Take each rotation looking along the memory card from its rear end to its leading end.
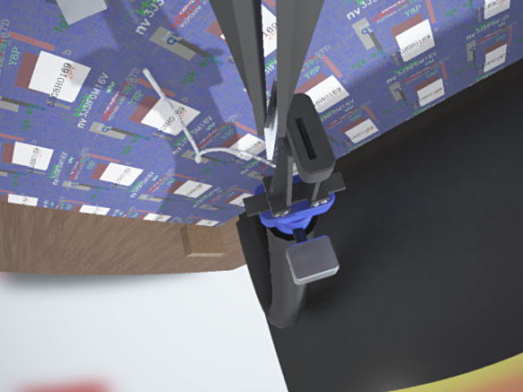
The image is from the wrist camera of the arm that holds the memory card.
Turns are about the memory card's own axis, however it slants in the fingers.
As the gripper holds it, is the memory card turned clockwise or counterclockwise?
clockwise
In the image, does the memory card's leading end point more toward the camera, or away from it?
away
